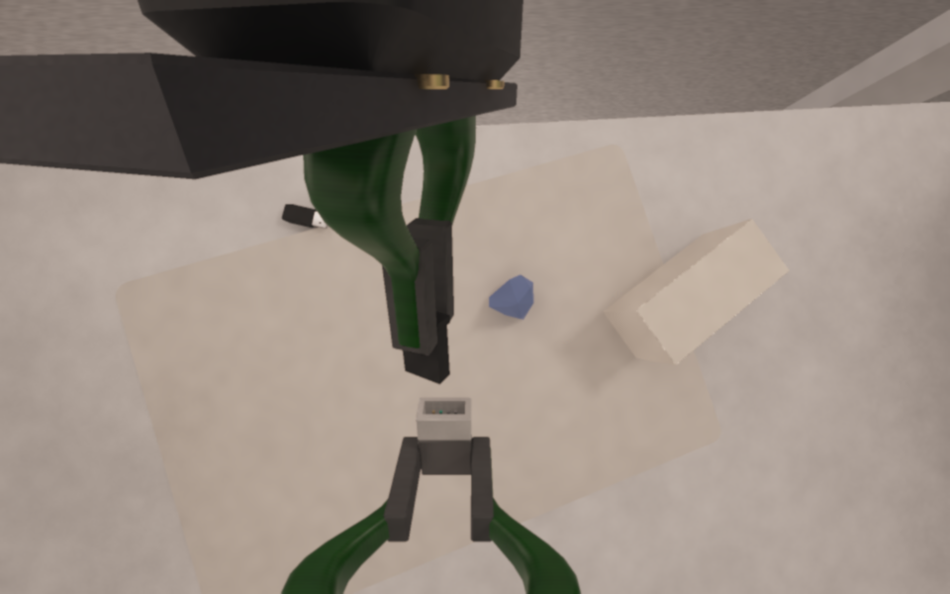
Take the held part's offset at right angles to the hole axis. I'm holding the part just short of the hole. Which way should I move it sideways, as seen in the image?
Right.
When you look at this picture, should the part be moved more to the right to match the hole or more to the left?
right
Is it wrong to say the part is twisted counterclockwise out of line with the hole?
Yes
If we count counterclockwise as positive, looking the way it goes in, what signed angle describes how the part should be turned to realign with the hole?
30°
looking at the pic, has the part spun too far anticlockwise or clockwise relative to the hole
clockwise
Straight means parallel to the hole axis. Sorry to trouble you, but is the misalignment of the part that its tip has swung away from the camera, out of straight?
No
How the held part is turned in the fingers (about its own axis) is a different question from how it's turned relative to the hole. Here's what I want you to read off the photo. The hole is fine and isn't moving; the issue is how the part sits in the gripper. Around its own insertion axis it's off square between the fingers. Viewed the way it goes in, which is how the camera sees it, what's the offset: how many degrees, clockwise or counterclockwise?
15 degrees clockwise
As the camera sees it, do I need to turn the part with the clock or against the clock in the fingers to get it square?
against
